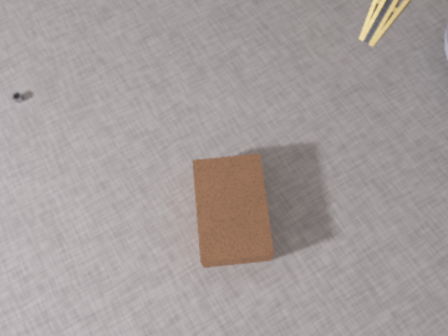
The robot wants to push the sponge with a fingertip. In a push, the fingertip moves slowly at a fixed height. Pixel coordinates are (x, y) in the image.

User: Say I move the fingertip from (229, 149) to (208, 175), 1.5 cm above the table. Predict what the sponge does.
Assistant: It slides, and turns counterclockwise by about 15° (seen from above).
